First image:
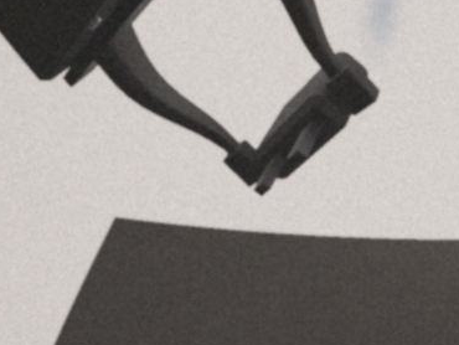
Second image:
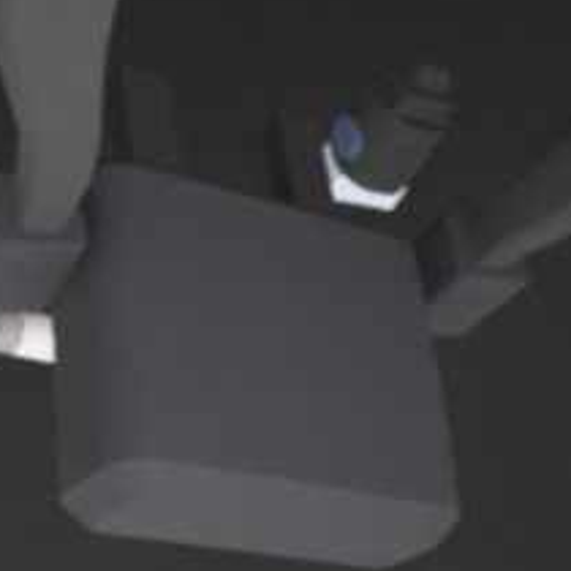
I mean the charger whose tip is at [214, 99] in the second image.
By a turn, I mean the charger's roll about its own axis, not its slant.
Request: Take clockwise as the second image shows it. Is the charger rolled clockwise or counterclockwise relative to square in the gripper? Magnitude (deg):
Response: clockwise, 8 deg
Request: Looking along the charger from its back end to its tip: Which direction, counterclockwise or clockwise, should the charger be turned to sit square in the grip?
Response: counterclockwise
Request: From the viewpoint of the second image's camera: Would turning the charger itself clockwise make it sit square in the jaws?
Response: no
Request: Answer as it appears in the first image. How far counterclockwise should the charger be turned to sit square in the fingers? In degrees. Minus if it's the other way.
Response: -8
